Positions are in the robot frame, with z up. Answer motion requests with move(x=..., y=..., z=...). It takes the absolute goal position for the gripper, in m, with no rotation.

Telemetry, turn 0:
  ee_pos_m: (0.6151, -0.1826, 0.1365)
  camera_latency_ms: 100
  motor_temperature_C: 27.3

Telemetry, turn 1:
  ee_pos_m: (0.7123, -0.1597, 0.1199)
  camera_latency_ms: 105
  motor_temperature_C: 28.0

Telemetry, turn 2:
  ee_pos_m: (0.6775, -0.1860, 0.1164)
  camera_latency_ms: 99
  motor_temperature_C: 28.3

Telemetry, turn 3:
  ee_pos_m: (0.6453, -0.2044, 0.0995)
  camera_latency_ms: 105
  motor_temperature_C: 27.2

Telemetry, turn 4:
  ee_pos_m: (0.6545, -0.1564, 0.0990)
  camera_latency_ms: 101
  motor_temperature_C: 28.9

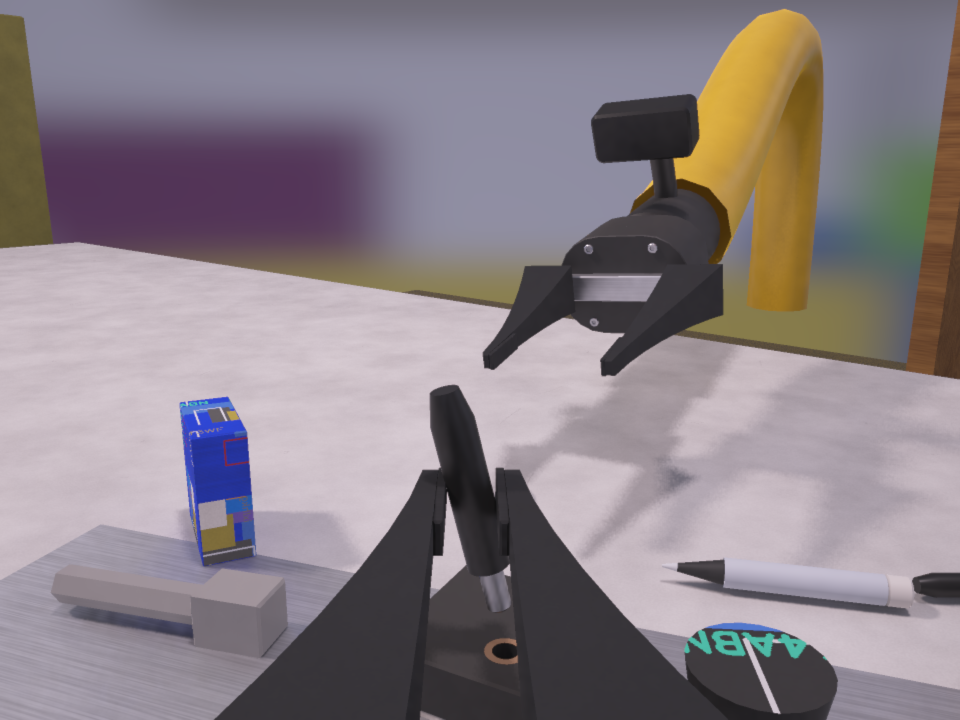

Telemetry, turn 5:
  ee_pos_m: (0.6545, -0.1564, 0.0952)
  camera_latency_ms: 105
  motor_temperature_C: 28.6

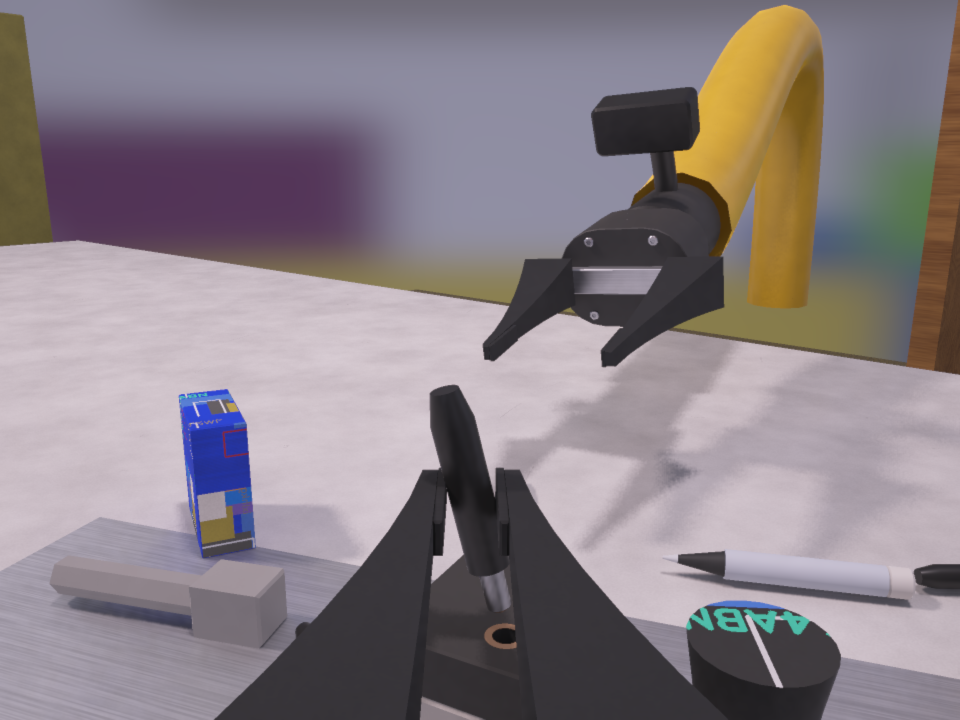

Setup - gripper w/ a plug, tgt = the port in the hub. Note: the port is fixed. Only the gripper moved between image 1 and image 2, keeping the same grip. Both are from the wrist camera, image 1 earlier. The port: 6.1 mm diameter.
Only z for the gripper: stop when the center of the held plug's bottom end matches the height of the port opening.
move(x=0.6545, y=-0.1564, z=0.0899)
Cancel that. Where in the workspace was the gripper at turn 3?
(0.6453, -0.2044, 0.0995)
